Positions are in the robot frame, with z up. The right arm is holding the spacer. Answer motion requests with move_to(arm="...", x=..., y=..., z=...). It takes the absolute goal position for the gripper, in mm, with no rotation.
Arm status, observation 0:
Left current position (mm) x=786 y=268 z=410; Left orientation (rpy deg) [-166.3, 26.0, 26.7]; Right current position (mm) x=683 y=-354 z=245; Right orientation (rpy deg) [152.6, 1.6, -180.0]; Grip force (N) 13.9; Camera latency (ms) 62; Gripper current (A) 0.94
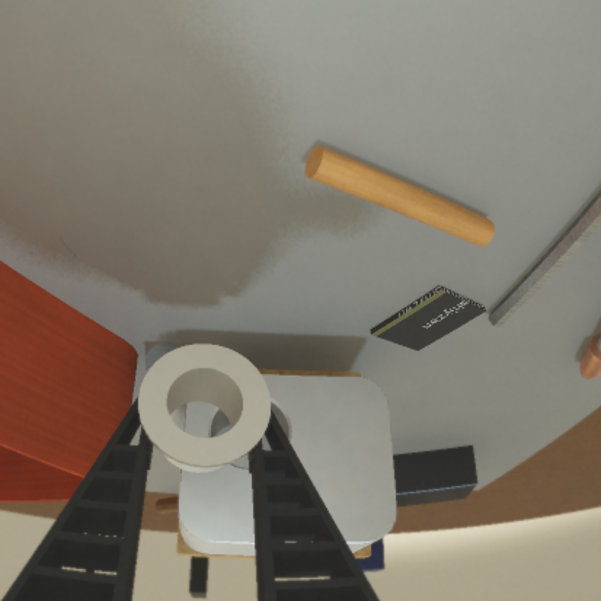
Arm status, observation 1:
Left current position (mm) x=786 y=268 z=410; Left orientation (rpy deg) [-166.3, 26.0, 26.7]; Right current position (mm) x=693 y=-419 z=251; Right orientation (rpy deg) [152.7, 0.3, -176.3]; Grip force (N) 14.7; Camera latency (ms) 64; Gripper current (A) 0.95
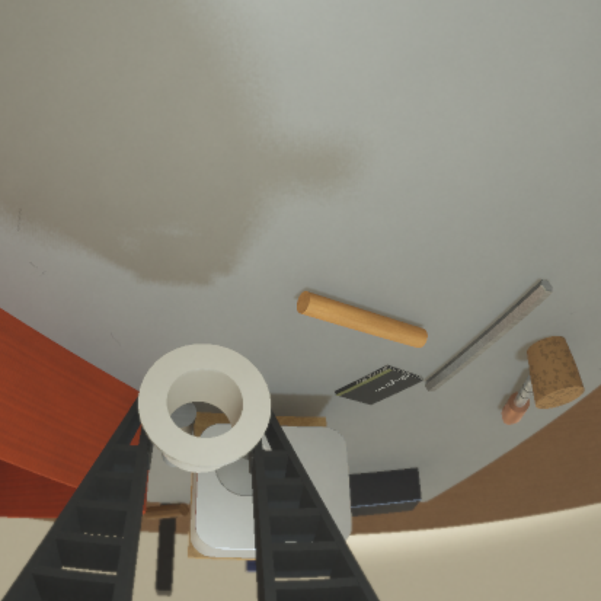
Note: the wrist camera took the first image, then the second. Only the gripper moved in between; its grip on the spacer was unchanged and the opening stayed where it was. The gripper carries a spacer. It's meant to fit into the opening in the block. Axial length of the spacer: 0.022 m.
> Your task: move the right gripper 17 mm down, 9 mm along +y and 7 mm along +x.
move_to(arm="right", x=700, y=-410, z=234)
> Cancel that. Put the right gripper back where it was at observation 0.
move_to(arm="right", x=683, y=-354, z=245)
